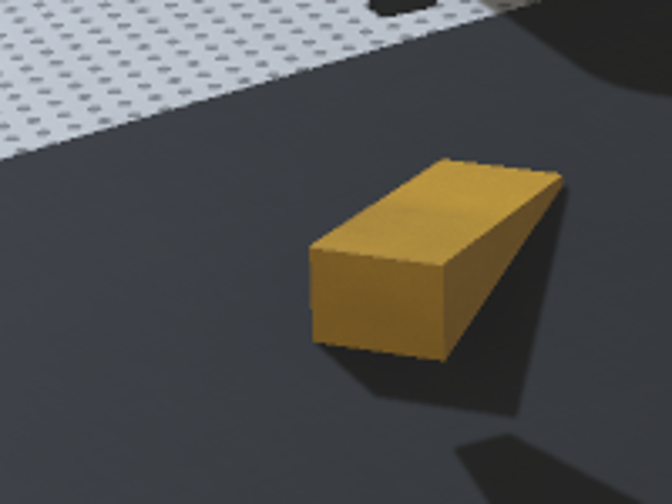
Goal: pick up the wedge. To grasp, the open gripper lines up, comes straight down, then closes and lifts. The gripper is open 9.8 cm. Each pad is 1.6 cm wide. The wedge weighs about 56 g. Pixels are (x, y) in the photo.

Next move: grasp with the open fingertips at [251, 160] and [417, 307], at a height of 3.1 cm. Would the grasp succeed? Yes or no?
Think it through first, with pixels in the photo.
Way in: clear.
Between the pads: nothing. They close 0.3 cm short of it.
Answer: No
